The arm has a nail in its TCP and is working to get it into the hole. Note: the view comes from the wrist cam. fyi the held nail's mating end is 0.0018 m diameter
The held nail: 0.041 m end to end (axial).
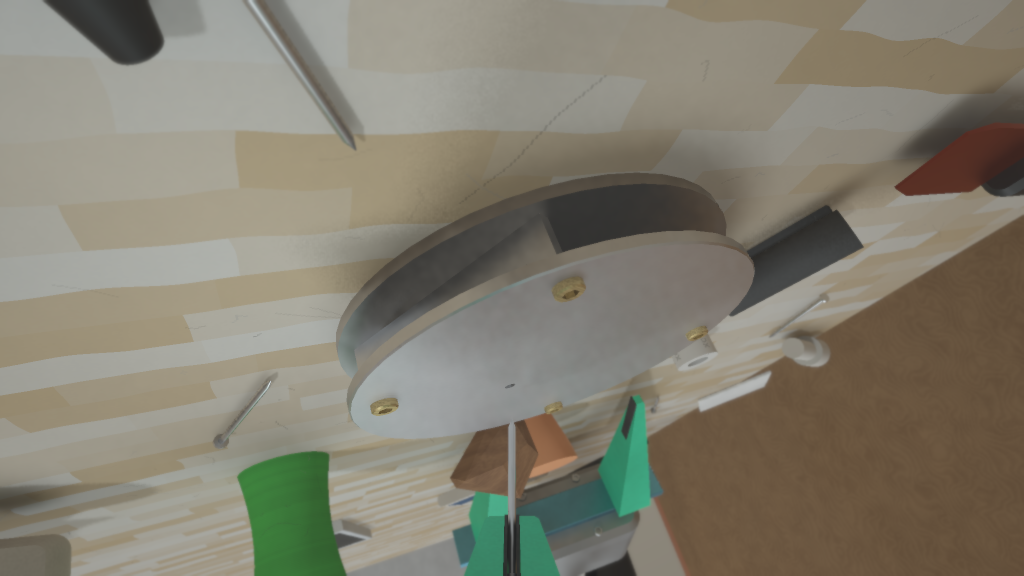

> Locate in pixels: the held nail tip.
(512, 419)
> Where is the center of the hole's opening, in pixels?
(510, 386)
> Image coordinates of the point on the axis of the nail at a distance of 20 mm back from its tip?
(512, 487)
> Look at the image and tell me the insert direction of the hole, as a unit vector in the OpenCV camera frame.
[-0.31, -0.85, 0.43]
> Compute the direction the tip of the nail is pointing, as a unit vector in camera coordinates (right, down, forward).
[0.00, -0.56, 0.83]
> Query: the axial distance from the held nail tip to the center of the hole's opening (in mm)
8
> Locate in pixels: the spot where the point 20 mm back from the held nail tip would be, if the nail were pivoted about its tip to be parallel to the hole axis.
(538, 498)
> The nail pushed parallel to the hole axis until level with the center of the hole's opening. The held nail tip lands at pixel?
(501, 388)
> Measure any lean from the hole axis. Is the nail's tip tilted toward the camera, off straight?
No.
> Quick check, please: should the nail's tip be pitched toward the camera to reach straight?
Yes
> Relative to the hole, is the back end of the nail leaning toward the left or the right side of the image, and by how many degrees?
Toward the left side, 14 degrees
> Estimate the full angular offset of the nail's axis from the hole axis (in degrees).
34
